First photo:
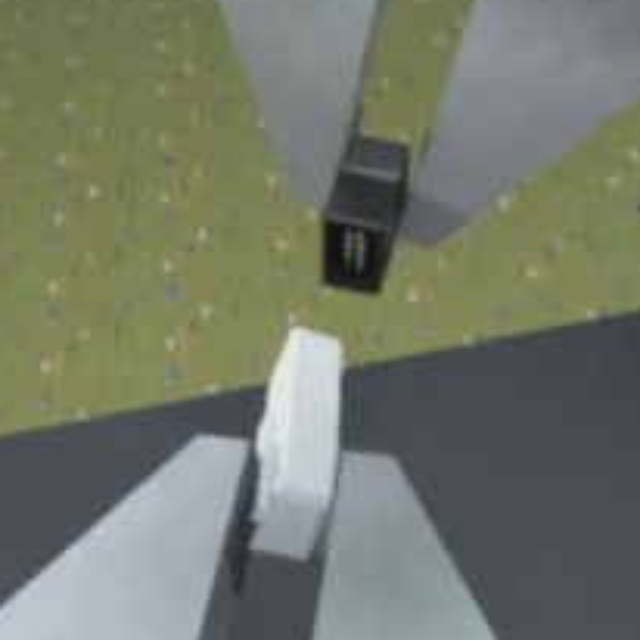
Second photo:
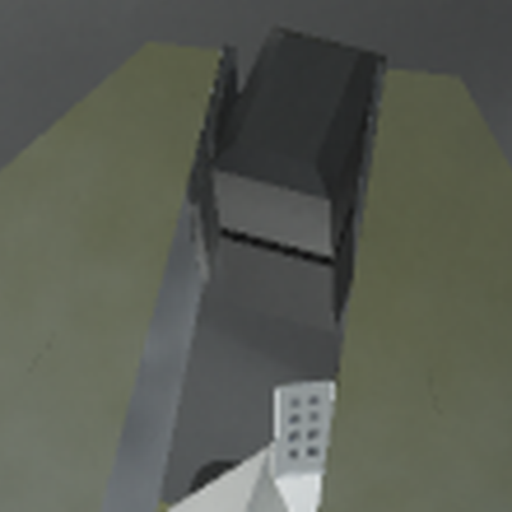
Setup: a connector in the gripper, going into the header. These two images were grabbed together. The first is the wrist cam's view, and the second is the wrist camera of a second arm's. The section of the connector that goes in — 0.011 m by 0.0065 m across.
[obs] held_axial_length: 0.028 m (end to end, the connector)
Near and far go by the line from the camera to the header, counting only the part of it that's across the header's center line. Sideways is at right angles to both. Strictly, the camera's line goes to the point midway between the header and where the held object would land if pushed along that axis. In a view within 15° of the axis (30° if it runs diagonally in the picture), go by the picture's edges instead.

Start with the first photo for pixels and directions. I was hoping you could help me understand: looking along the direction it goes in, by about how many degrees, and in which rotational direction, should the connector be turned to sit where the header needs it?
18.4° counterclockwise
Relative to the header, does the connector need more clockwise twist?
No.
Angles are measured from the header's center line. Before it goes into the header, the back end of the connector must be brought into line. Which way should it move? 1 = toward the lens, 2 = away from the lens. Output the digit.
2
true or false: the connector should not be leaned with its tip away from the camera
true
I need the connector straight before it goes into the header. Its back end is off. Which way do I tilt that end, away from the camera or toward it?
Away from the camera.
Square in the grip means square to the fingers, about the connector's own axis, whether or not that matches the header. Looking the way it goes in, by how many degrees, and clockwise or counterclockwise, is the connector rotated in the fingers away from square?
It's rotated 18.5° clockwise away from square.
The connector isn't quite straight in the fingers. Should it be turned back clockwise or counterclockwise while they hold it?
It should be turned back counterclockwise, 18.5 degrees.
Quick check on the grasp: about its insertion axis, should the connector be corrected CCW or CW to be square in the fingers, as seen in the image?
CCW
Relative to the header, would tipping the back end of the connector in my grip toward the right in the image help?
No
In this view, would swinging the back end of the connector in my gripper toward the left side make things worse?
No
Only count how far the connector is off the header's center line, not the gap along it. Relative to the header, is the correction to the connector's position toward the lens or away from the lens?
Away from the lens
